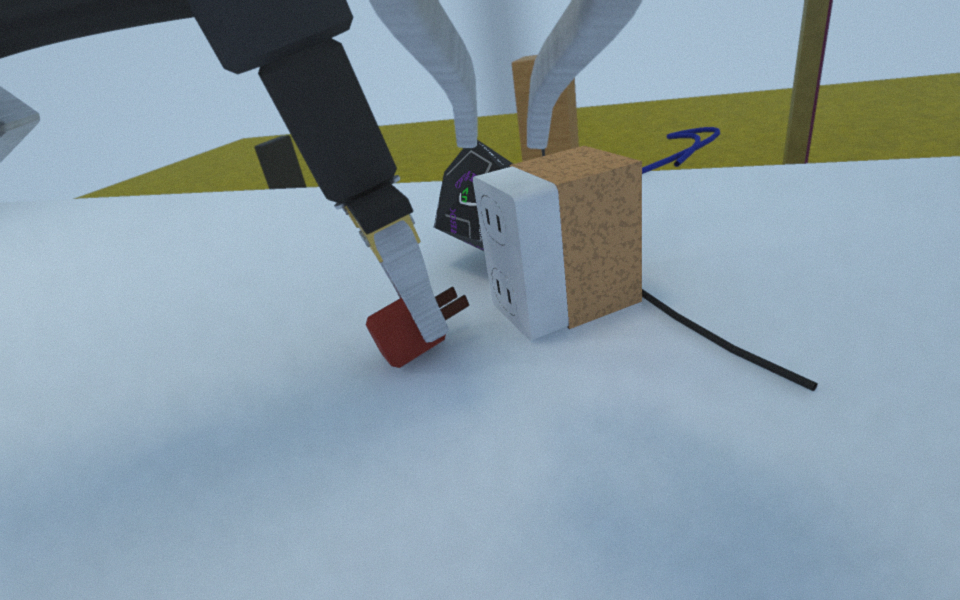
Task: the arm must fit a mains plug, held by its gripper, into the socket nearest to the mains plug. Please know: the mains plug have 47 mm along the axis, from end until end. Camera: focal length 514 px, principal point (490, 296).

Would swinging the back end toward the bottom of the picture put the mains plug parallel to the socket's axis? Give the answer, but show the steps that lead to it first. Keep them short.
Leading end at (461, 295)
30 mm back along its center line: (409, 326)
If it were straight, that would be at (403, 314)
The difference has a component of 13.0 px toward the bottom of the picture
At about 2.08 px/mm, that's 13.0 / 2.08 = 6.2 mm
Its back end leans asin(6.2 / 30) = 12° that way, so its leading end points toward the top of the picture
Answer: no
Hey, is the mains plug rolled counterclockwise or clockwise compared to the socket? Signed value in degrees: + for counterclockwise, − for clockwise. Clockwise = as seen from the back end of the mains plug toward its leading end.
1
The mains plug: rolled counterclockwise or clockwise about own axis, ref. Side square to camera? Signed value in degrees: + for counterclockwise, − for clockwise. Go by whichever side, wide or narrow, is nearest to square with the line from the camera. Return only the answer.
-31
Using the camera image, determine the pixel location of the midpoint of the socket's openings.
(503, 291)
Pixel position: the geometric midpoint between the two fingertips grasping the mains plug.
(428, 323)
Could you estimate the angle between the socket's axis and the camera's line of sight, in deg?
71
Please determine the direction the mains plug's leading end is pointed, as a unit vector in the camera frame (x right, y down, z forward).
[0.81, -0.50, 0.31]
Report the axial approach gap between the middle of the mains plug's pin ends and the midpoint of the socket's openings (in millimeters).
21.3
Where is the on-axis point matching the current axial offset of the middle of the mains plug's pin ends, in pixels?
(465, 304)
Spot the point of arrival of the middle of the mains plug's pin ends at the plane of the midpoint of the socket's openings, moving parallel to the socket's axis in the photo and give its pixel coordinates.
(499, 282)
